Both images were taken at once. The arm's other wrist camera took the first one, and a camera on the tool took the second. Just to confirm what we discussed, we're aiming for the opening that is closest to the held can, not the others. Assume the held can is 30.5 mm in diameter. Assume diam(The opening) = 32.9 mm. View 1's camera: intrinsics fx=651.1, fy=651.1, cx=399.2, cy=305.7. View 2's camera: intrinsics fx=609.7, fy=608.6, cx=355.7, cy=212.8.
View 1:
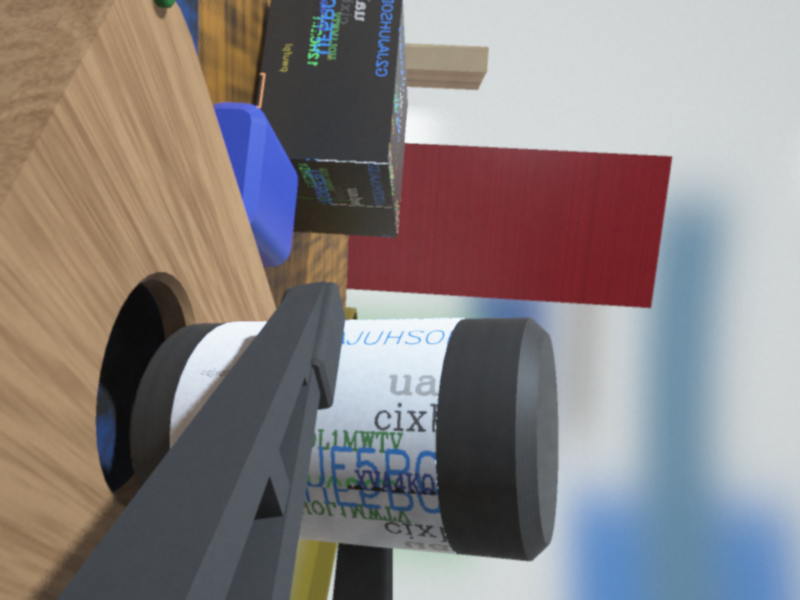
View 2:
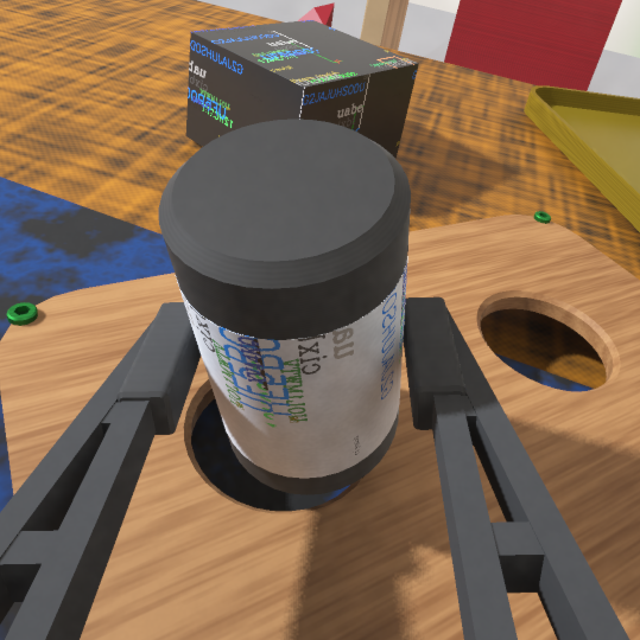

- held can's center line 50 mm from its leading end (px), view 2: [287, 207]
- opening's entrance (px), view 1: [156, 387]
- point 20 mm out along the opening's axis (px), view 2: [297, 344]
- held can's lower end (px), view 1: [190, 421]
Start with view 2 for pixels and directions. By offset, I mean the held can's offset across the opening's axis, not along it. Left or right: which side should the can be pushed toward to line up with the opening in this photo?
left
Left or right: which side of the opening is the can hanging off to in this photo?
right
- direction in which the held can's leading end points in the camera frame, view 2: [0.02, 0.74, 0.67]
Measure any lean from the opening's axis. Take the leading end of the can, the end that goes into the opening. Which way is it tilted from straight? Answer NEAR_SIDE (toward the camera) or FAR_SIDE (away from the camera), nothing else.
FAR_SIDE
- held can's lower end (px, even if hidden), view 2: [313, 413]
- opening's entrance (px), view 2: [282, 424]
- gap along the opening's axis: 5.3 mm
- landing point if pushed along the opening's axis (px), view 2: [309, 433]
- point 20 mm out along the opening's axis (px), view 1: [285, 396]
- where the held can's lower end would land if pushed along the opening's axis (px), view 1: [157, 419]
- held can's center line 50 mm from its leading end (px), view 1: [515, 434]
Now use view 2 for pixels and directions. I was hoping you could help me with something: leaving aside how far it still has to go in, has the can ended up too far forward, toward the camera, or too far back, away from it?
forward
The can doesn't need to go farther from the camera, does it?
Yes, it does.
